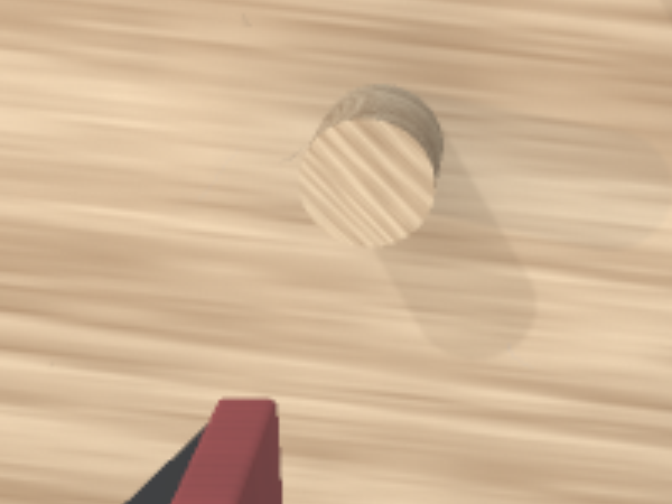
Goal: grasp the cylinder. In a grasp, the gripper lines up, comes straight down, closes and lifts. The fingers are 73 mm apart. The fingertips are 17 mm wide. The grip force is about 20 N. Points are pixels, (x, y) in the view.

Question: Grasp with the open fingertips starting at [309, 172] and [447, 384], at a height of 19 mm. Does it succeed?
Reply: No
